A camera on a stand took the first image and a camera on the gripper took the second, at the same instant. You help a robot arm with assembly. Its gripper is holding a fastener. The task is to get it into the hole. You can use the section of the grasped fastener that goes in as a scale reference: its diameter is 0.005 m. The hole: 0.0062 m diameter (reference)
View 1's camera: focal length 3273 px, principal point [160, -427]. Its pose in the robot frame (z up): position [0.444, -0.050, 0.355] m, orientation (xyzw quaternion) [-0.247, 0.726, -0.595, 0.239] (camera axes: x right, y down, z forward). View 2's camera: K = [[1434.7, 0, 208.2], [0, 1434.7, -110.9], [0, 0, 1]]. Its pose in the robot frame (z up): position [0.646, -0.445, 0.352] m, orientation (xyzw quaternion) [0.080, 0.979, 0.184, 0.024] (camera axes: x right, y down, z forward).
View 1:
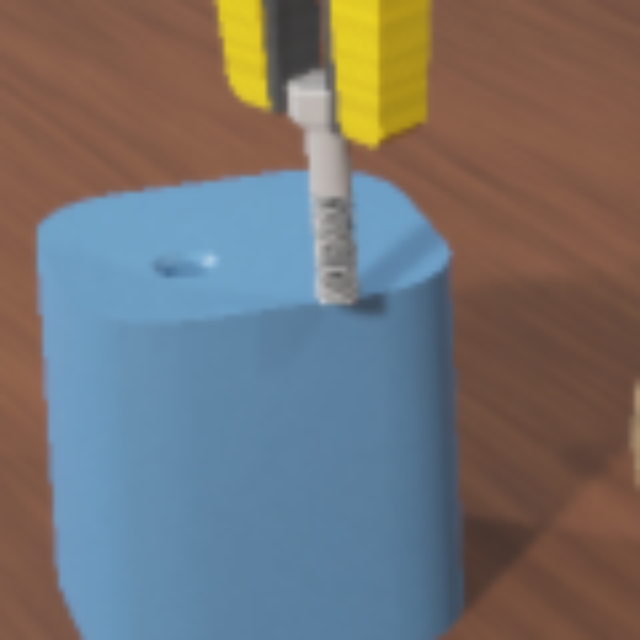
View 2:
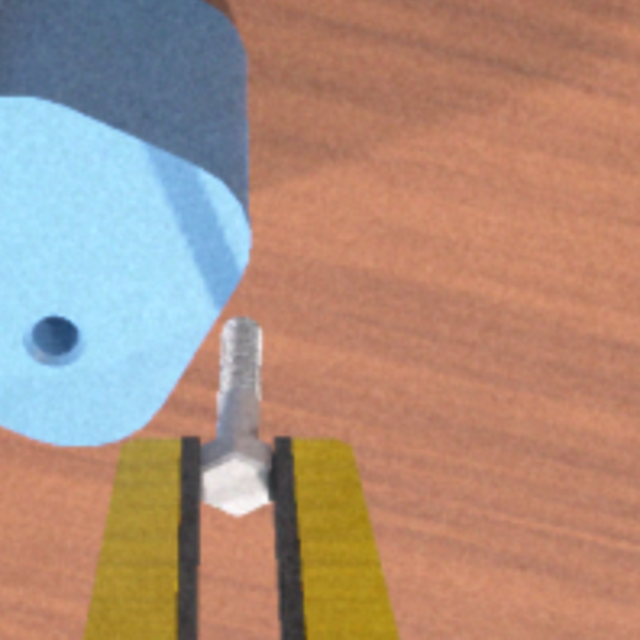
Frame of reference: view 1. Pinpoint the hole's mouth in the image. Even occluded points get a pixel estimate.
[185, 264]
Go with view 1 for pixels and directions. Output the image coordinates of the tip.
[338, 297]
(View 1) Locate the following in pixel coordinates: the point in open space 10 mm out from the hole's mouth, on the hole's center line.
[181, 185]
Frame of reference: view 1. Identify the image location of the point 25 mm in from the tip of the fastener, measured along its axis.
[324, 88]
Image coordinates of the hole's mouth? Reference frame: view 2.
[54, 340]
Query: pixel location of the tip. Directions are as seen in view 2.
[242, 331]
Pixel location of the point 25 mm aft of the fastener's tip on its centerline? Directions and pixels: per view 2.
[236, 482]
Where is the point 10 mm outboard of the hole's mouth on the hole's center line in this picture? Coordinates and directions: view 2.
[44, 395]
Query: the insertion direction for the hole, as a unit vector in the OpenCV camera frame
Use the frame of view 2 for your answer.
[0.02, -0.36, 0.93]
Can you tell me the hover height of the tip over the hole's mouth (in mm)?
1.6 mm
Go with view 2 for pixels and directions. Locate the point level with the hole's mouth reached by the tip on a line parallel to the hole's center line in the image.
[242, 323]
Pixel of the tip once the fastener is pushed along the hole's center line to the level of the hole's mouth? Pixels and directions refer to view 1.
[339, 310]
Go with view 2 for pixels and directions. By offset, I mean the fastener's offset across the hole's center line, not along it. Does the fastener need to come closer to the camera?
No.
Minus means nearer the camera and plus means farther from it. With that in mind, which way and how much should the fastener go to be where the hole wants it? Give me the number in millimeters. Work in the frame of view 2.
+5.0 mm
